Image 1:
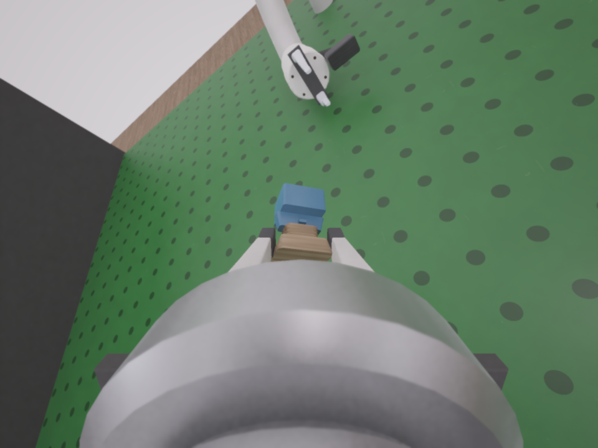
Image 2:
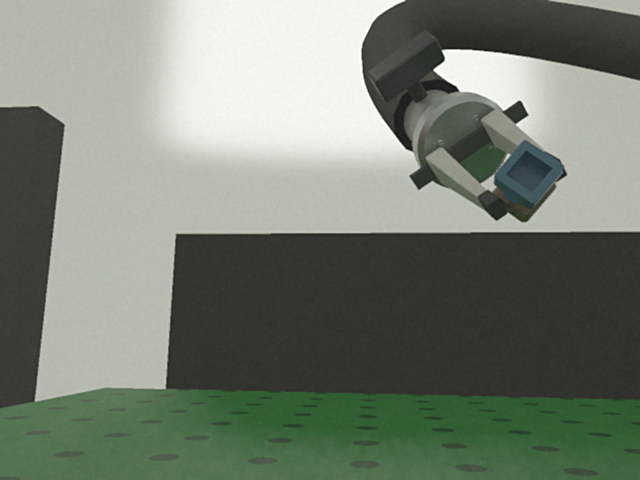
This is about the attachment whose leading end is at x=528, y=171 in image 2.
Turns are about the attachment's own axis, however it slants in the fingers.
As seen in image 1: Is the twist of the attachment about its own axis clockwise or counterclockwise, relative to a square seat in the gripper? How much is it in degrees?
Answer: 17° clockwise
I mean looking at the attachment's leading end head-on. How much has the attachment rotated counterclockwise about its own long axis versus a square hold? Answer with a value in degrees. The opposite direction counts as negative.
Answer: 17
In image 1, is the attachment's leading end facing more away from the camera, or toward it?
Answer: Away
